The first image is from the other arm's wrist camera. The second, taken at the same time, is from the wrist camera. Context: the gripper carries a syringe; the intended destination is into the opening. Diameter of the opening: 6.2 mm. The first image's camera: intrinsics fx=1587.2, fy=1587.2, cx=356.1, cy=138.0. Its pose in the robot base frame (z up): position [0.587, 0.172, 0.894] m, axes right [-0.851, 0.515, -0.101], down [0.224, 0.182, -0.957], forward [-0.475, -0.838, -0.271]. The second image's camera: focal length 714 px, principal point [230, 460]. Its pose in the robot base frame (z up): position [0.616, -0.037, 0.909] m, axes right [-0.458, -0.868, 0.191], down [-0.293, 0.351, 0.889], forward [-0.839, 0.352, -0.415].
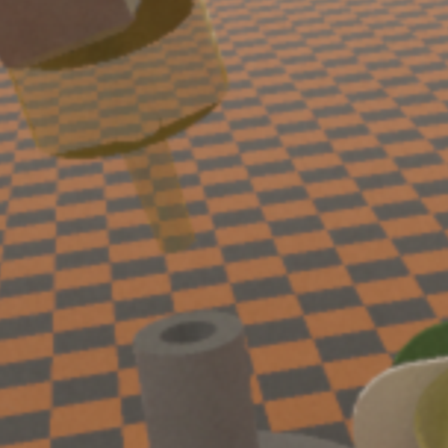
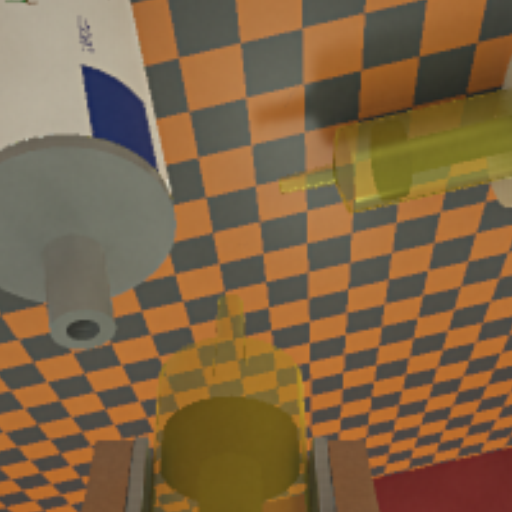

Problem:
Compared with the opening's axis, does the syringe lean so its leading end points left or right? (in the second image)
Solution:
Right
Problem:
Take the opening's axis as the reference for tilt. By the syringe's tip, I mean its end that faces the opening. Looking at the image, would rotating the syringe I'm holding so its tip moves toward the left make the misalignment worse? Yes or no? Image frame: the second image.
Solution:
No
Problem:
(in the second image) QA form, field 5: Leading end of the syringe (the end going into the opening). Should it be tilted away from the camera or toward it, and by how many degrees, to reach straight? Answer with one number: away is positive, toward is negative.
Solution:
-9°
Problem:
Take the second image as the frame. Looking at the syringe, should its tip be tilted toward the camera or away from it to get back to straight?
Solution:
toward
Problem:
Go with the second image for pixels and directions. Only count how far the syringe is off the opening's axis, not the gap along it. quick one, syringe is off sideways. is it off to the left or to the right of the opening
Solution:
to the right
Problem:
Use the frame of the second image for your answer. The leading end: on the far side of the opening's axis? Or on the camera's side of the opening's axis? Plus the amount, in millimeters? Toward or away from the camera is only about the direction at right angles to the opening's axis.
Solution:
Camera's side, 1.9 mm
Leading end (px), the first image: [177, 243]
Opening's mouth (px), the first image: [188, 332]
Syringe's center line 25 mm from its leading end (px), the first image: [116, 64]
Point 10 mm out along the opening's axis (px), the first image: [176, 245]
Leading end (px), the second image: [230, 303]
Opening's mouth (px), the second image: [83, 330]
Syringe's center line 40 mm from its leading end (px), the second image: [230, 493]
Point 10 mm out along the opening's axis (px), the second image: [89, 376]
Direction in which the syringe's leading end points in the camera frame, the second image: [0.00, -0.84, 0.55]
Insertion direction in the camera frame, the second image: [-0.19, -0.89, 0.42]
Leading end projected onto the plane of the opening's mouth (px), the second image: [229, 298]
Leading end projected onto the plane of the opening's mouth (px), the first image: [178, 250]
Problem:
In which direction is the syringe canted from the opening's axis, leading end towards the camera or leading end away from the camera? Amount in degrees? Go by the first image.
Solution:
Away, 10 degrees
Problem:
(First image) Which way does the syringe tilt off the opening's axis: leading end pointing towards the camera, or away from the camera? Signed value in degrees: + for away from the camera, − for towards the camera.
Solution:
10
